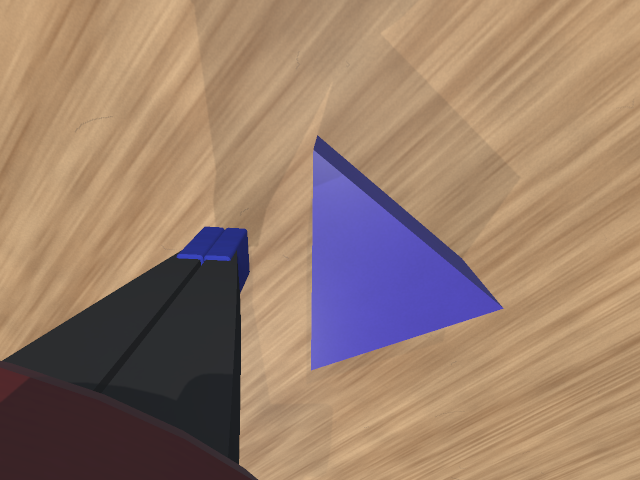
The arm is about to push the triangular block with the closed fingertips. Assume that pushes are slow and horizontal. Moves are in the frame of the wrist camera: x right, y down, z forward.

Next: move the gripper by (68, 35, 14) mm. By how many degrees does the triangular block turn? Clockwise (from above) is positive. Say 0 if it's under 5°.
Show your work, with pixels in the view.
The push goes from (227, 250) to (389, 327).
In the view, it goes mostly right.
The center of mass is at (370, 262). Projected to the push's height, it's at (367, 251).
The push's line passes below the center of mass.
Pushing right, below the center of mass, turns it counterclockwise.
Answer: -49

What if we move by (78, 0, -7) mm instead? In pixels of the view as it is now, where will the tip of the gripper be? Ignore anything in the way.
(430, 251)

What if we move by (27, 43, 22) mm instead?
(298, 339)
